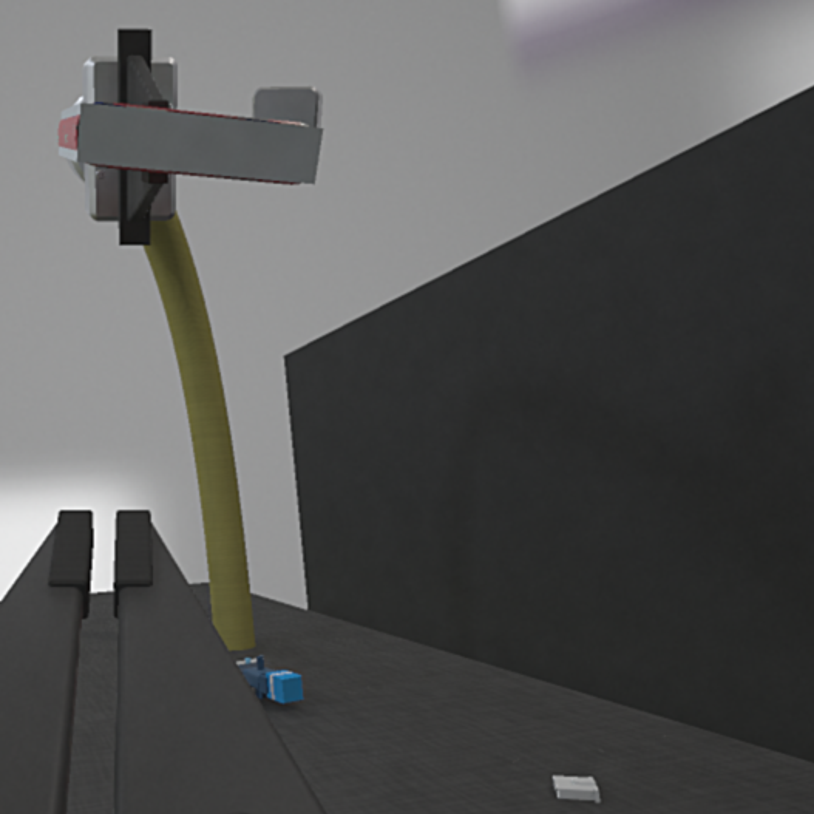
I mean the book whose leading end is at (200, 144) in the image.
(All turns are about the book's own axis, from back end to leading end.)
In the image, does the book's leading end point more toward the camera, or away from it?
toward
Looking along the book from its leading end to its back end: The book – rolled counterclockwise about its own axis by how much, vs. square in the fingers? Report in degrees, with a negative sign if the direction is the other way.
-5
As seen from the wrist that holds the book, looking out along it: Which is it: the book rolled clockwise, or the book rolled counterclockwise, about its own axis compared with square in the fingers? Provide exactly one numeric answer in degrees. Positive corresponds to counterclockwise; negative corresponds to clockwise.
5
